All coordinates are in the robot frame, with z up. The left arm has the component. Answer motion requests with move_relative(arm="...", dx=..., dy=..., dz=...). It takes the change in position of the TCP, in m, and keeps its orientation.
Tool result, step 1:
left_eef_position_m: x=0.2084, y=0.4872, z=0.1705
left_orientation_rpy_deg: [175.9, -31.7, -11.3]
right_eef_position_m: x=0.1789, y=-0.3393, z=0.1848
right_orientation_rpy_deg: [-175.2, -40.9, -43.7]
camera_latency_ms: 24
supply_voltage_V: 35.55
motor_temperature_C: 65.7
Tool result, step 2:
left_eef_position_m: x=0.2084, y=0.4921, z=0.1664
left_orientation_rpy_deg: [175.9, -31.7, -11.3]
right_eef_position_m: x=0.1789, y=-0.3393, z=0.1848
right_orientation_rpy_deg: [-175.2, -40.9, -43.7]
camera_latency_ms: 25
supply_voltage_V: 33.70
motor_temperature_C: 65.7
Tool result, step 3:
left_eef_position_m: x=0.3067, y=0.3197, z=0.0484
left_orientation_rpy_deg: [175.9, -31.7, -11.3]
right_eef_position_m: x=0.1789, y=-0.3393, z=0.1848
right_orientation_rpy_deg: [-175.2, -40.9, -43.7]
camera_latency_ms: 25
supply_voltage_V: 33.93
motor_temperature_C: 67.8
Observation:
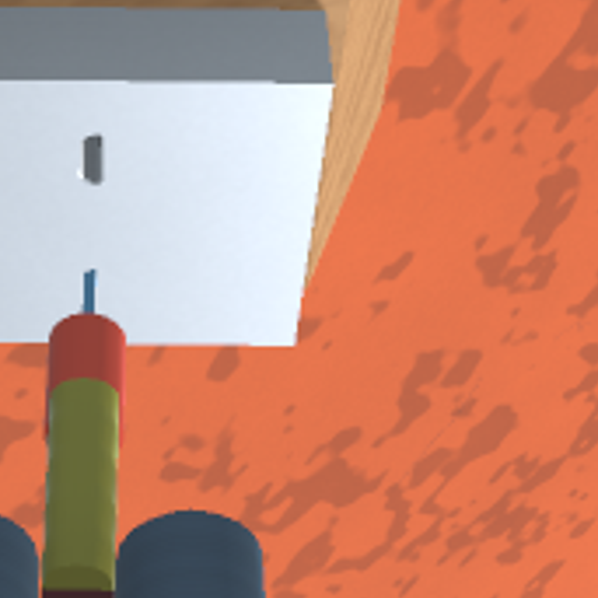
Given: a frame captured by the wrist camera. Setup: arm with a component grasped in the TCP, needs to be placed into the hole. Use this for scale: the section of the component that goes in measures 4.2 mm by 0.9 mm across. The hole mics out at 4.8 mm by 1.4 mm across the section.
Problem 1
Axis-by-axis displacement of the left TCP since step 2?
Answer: x=0.0983, y=-0.1724, z=-0.1180
